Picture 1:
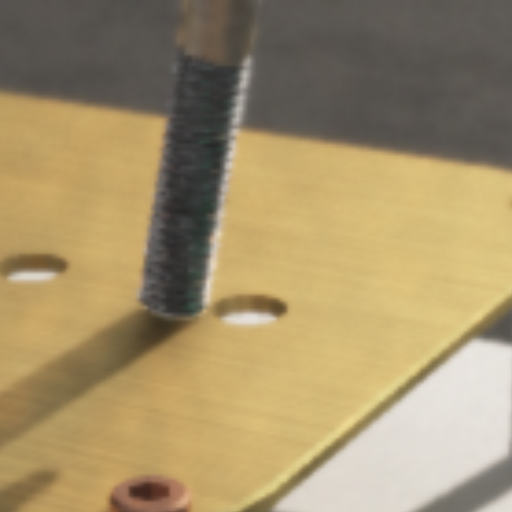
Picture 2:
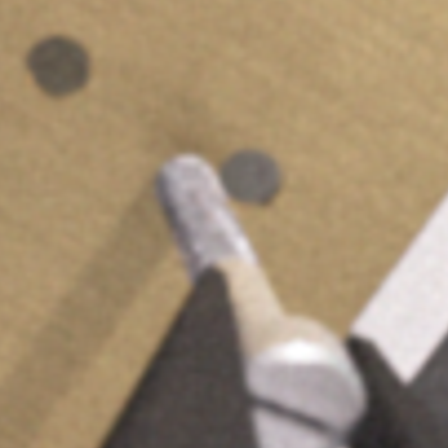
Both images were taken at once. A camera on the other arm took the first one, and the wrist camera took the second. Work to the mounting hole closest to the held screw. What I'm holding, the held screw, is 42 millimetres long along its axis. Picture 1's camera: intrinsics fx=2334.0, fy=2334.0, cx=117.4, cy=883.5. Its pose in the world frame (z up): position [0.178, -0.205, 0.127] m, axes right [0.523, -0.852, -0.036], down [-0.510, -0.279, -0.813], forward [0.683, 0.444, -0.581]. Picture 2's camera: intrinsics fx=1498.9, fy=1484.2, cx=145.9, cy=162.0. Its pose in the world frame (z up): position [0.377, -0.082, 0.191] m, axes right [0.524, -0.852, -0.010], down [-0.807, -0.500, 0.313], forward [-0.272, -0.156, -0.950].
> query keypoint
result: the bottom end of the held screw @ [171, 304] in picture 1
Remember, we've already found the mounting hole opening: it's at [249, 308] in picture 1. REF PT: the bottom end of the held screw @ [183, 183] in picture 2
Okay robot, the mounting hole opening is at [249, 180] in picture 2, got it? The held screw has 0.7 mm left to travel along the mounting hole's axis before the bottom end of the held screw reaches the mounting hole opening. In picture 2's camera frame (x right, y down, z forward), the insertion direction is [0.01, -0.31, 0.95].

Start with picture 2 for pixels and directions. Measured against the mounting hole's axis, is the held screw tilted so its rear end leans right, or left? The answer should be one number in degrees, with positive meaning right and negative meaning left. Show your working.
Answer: Leading end at [183, 183]
30 mm back along its center line: [253, 337]
If it were straight, that would be at [189, 307]
The difference has a component of 60.6 px right
At about 12.73 px/mm, that's 60.6 / 12.73 = 4.8 mm
Its rear end leans asin(4.8 / 30) = 9° that way, so its leading end points left
Answer: 9
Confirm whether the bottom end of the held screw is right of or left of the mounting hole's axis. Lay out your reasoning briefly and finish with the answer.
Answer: Leading end at [183, 183], mounting hole at [249, 180]
Gap along the axis ≈ 0.7 mm
Pushed straight in, it lands at [183, 181]
Its miss has a component of 65.3 px left
Scale that way ≈ 10.26 px/mm
Offset = 65.3 / 10.26 = 6.4 mm
Answer: Left
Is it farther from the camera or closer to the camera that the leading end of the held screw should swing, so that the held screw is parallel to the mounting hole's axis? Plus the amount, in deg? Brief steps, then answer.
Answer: Leading end at [183, 183]
30 mm back along its center line: [253, 337]
If it were straight, that would be at [189, 307]
The difference has a component of 39.2 px farther from the camera
At about 11.53 px/mm, that's 39.2 / 11.53 = 3.4 mm
Its rear end leans asin(3.4 / 30) = 7° that way, so its leading end points closer to the camera
Answer: 7° farther
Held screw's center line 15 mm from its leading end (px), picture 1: [200, 131]
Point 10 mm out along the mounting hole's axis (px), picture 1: [248, 190]
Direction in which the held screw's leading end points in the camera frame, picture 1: [-0.14, 0.75, 0.65]
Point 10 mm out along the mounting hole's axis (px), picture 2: [255, 215]
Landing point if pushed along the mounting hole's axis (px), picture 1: [172, 312]
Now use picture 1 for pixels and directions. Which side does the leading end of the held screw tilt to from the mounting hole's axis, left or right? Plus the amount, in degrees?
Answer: 10° left
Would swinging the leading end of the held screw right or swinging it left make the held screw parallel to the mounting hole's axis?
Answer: Right
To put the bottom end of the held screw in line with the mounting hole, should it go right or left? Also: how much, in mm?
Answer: 6.4 mm right
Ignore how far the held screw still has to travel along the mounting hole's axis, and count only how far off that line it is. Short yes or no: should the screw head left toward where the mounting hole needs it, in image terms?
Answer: No
